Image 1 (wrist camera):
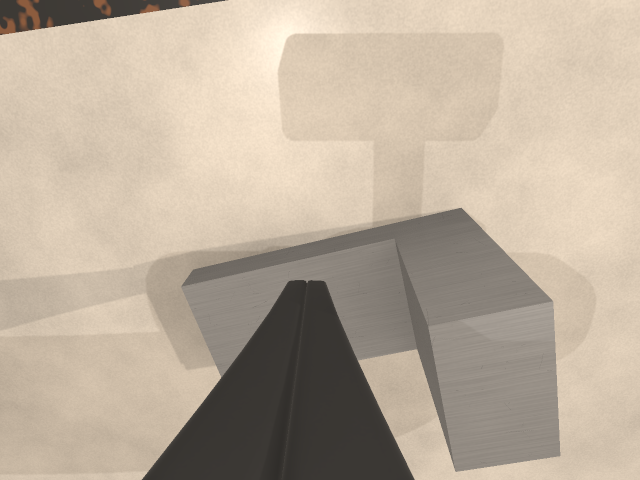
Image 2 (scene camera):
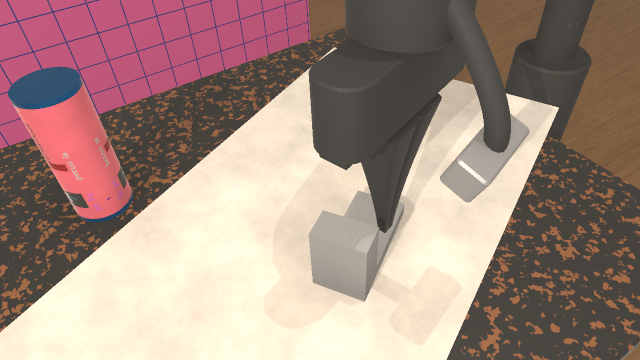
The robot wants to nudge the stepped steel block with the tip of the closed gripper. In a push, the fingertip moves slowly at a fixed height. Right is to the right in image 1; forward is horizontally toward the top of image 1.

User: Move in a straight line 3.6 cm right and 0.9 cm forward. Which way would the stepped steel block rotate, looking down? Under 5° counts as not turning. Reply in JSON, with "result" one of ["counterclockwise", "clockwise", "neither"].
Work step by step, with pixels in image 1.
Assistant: The push goes from [307, 288] to [427, 264].
In image 1, it goes mostly right.
The center of mass is at [390, 314]. Projected to the push's height, it's at [393, 324].
The push's line passes above the center of mass.
Pushing right, above the center of mass, turns it clockwise.
Answer: {"result": "clockwise"}

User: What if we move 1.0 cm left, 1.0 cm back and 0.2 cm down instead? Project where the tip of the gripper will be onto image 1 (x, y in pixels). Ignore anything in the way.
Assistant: [275, 311]

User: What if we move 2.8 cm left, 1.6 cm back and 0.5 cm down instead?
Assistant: [225, 322]

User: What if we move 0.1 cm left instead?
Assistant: [302, 288]

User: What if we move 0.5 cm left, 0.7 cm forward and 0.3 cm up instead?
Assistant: [288, 272]
